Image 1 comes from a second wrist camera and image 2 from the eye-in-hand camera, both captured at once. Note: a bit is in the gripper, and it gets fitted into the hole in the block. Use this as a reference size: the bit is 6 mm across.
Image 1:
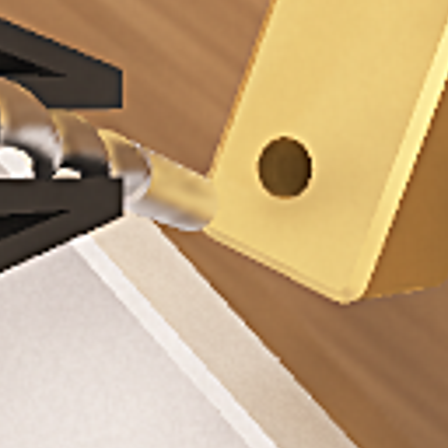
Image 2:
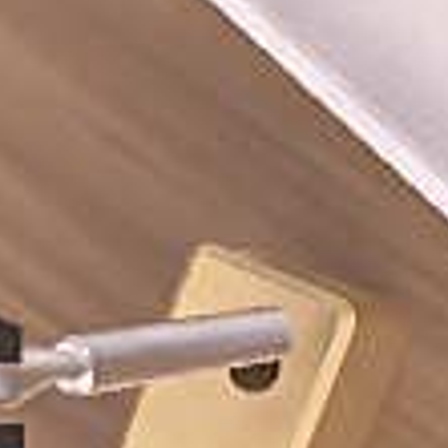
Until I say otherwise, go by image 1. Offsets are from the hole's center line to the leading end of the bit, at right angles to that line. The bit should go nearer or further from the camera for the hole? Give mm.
Nearer, 6.3 mm.
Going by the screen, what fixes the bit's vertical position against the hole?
Bring it higher
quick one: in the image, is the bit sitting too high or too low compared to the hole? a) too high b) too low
b
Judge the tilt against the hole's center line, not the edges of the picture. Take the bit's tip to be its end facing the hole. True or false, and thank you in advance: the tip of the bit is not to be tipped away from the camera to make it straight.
True
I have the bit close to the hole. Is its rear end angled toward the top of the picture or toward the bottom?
Top
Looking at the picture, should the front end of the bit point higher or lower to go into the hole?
higher
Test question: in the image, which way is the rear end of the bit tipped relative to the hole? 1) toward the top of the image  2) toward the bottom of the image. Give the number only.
1
